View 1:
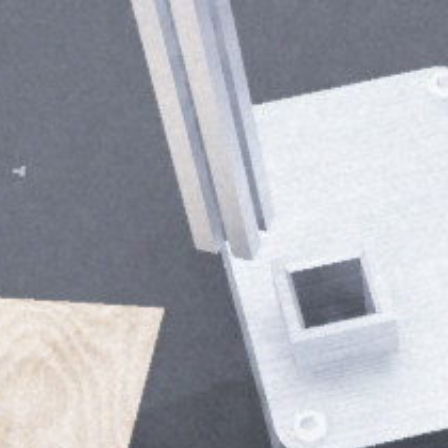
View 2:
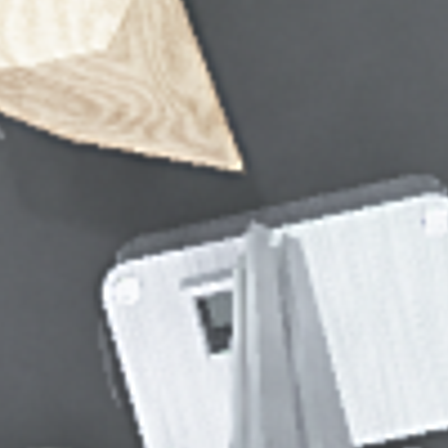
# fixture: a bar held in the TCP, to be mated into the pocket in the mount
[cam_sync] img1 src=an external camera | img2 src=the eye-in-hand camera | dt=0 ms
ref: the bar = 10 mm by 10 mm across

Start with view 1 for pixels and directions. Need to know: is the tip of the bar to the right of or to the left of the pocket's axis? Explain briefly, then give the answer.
Tip at (235, 231), pocket at (332, 289)
Gap along the axis ≈ 6.9 mm
Pushed straight in, it lands at (240, 258)
Its miss has a component of 87.0 px left
Scale that way ≈ 6.12 px/mm
Offset = 87.0 / 6.12 = 14.2 mm
=> Left

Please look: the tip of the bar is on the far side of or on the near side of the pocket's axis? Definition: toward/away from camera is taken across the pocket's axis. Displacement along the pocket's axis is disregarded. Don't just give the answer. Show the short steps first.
View 1: tip at (235, 231), pocket at (332, 289)
View 2: tip at (267, 255), pocket at (232, 322)
Let g be the gap along the axis, d the offset away from view 1's camera, and s the offset to the right in view 1
s ≈ -14.2 mm
In view 1 it looks 10.9 mm out along the axis: 0.61 g + 0.79 d + 0.02 s = 10.9
In view 2 it looks 5.3 mm across the axis (right is positive): 0.97 d + 0.23 s = 5.3
Solving: g = 6.9 mm, d = 8.8 mm
=> Far side

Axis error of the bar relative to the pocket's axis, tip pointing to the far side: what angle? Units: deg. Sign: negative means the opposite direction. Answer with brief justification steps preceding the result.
If it were straight, the bar would be seen about 39° from end-on
It's seen about 41° from end-on
Its tail end leans 41 - 39 = 2° to the far side, so its tip points to the near side
=> -2

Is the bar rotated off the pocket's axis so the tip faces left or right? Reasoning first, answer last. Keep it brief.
Tip at (235, 231)
50 mm back along its center line: (183, 10)
If it were straight, that would be at (199, 15)
The difference has a component of 15.4 px left
At about 6.91 px/mm, that's 15.4 / 6.91 = 2.2 mm
Its tail end leans asin(2.2 / 50) = 3° that way, so its tip points right
=> Right

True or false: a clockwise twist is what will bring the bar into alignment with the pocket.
False

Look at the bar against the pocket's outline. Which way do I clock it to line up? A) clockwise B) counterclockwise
B

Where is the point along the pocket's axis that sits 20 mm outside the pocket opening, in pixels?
(323, 211)

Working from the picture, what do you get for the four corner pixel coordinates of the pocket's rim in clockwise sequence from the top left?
(289, 268), (359, 253), (376, 309), (305, 325)

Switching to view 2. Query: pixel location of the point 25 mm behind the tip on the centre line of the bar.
(270, 282)

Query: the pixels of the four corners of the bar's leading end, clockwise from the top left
(251, 221), (301, 239), (282, 288), (233, 270)

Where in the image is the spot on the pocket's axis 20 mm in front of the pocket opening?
(229, 352)

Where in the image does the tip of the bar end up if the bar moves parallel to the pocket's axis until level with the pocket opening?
(267, 247)

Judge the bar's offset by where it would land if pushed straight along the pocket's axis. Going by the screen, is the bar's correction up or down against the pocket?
The correction is down on the screen.

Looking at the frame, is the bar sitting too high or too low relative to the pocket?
Too high
